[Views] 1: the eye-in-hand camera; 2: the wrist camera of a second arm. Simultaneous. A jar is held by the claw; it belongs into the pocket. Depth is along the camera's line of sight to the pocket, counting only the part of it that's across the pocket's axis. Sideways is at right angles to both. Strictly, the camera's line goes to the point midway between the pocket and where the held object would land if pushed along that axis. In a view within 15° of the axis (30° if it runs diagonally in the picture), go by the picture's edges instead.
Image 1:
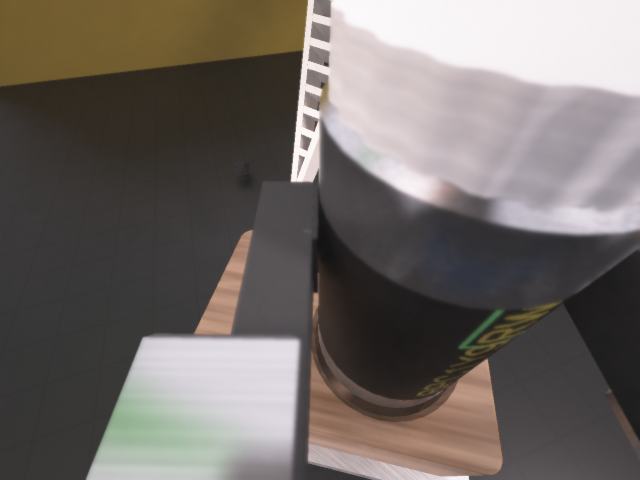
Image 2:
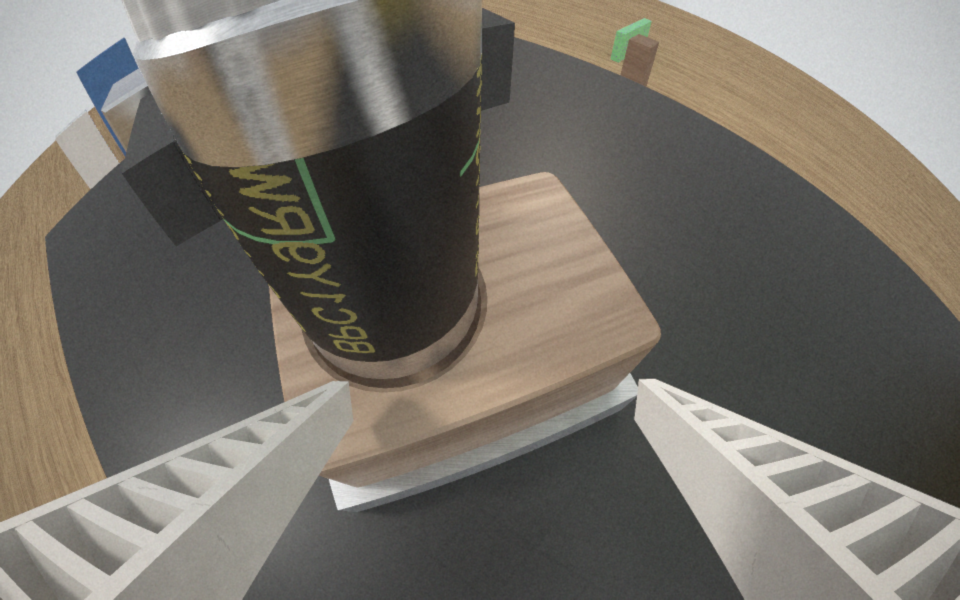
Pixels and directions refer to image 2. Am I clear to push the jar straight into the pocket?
Yes. It's lined up and straight, so guide it straight in.
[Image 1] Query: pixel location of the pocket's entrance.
[384, 335]
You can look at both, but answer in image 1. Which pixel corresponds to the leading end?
[385, 332]
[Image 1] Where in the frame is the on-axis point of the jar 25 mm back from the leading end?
[397, 305]
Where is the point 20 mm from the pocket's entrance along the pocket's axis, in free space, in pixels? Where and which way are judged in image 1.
[393, 315]
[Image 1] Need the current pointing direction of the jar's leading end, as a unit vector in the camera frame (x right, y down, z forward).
[-0.01, 0.63, 0.77]
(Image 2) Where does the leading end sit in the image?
[389, 297]
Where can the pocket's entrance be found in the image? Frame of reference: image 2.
[390, 299]
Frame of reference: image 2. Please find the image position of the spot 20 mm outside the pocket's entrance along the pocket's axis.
[379, 264]
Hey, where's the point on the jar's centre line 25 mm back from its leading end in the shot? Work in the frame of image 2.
[374, 251]
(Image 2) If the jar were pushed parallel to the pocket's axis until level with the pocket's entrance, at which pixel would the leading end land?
[390, 301]
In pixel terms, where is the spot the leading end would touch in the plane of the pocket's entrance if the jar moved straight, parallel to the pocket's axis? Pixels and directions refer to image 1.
[384, 334]
